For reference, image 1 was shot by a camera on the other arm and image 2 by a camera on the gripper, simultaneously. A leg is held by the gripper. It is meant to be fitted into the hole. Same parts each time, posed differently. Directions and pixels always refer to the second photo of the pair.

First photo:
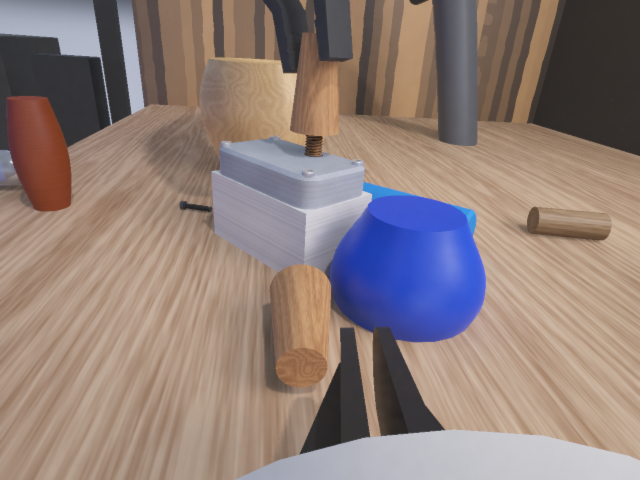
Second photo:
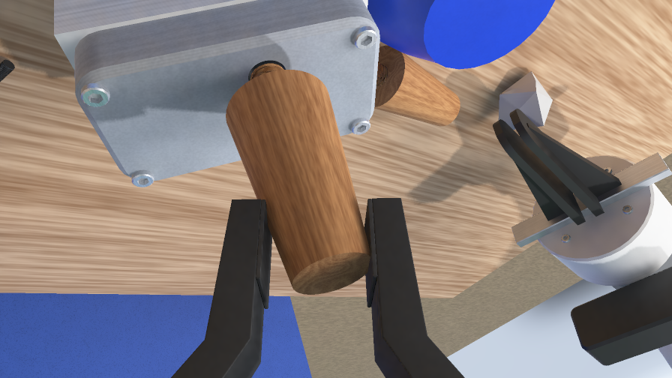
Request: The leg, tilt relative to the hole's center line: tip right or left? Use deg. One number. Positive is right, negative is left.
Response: 0
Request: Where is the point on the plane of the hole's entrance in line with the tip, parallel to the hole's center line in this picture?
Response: (267, 76)
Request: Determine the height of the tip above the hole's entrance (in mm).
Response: 0.2 mm

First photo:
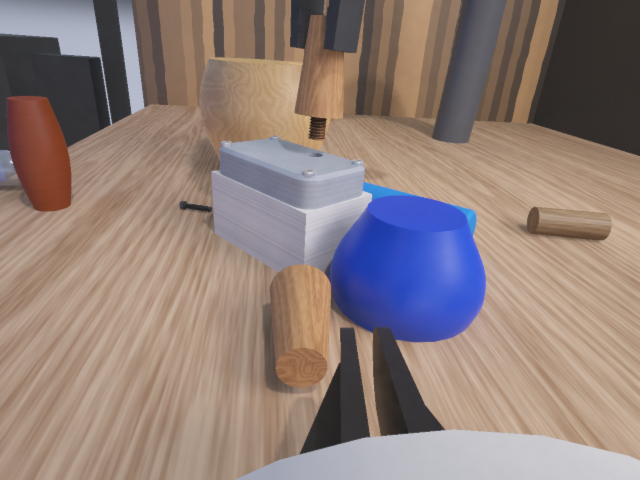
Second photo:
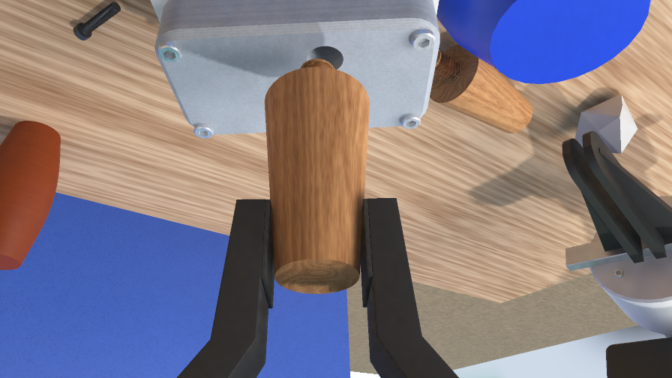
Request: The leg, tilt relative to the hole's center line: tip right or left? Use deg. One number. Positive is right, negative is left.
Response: 1
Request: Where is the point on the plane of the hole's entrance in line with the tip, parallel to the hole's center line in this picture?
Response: (316, 50)
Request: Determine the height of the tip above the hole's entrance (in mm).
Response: 8.0 mm

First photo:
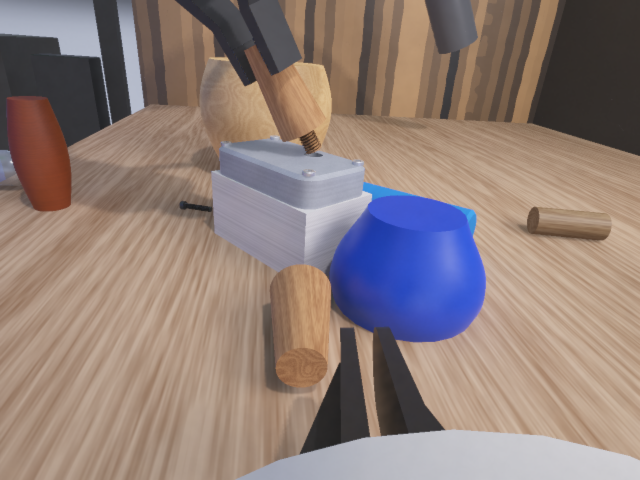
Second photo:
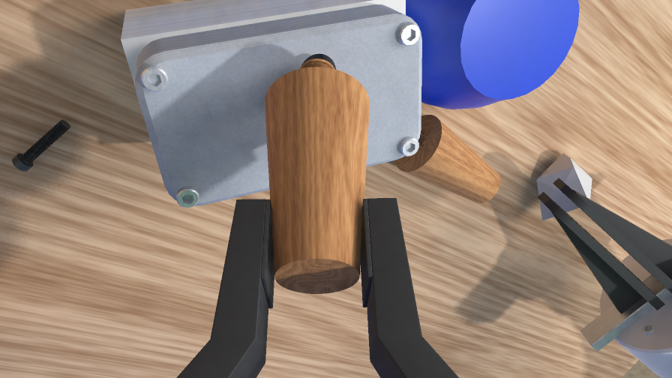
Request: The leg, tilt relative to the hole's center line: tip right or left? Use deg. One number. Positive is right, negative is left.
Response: 15
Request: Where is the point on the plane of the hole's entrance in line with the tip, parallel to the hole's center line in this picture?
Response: (314, 69)
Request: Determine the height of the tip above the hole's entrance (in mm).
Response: 2.4 mm

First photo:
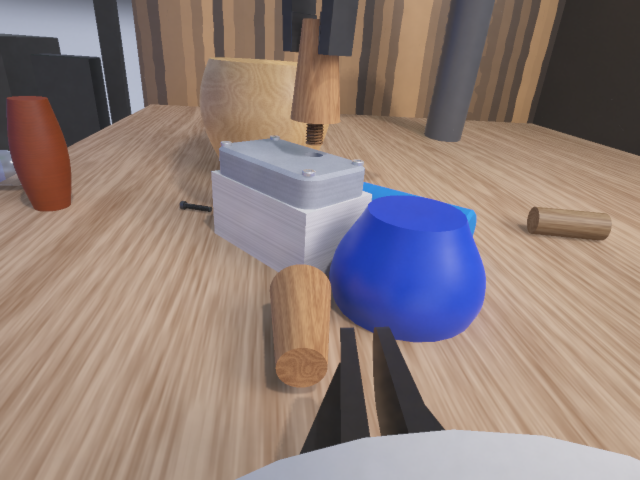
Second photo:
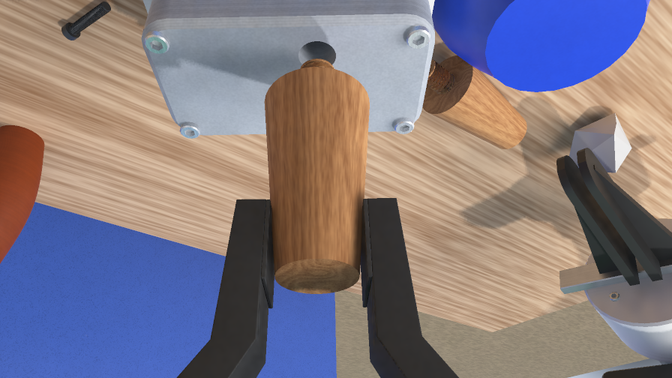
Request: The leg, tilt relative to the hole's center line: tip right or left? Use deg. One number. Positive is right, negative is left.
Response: 0
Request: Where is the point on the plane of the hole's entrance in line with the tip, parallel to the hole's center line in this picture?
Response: (317, 56)
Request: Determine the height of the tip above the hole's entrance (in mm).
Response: 6.1 mm
